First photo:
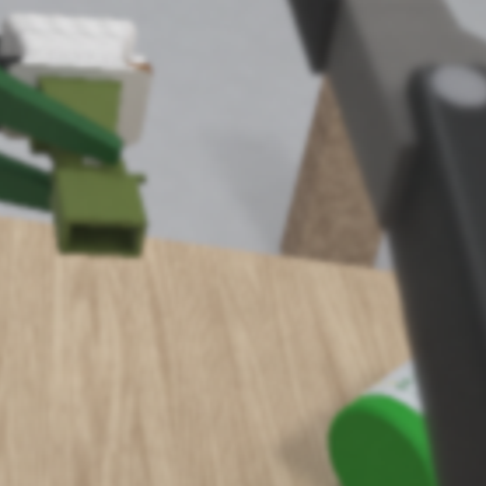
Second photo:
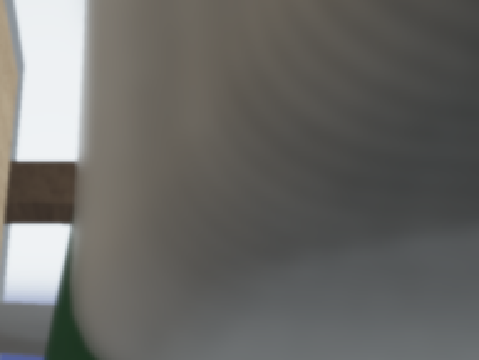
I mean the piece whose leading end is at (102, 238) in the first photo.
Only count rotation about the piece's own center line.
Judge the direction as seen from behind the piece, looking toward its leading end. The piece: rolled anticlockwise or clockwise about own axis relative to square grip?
Clockwise

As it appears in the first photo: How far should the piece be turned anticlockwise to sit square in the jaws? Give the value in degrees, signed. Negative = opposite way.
-4

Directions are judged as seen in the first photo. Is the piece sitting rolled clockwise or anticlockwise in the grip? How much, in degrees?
Anticlockwise, 4 degrees

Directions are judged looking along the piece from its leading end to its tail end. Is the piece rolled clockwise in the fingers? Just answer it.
No
